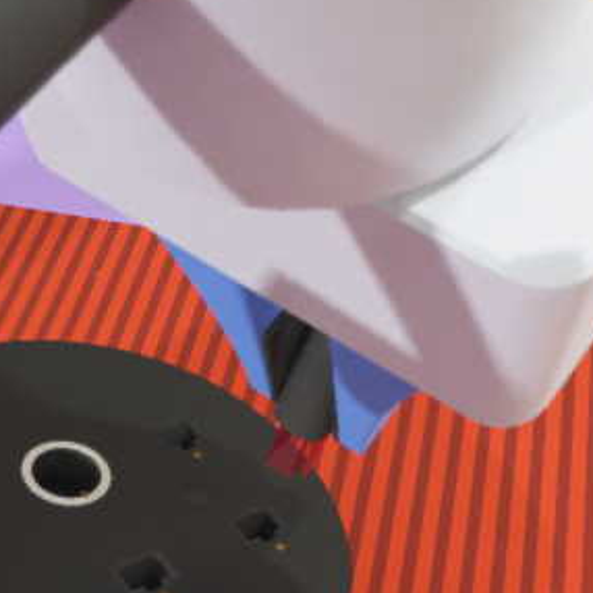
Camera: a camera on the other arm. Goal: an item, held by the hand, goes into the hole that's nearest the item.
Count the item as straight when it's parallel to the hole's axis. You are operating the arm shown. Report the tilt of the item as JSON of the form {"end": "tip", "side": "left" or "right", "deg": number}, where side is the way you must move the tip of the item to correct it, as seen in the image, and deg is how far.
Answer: {"end": "tip", "side": "right", "deg": 3}
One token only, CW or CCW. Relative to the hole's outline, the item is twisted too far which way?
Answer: CCW
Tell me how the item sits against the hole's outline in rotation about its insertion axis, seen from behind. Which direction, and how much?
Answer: Counterclockwise, 18 degrees
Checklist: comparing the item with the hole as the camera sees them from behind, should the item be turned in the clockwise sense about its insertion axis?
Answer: Yes
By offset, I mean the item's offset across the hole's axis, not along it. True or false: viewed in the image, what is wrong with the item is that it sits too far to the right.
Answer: True
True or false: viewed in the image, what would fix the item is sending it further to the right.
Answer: False
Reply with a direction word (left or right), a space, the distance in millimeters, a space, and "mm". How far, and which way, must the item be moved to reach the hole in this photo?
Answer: left 1.0 mm
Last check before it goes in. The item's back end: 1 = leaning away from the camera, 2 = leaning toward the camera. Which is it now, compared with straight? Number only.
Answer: 2
